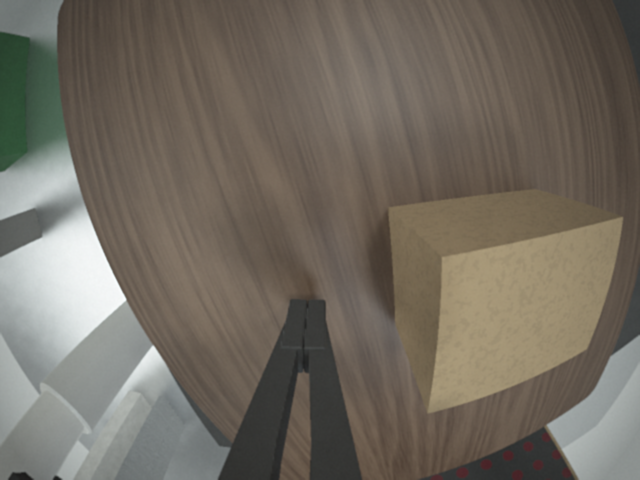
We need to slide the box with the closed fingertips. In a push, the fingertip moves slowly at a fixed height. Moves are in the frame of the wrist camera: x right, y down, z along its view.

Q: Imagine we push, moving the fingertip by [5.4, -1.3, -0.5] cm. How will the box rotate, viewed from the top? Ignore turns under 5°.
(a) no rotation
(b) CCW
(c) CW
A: a
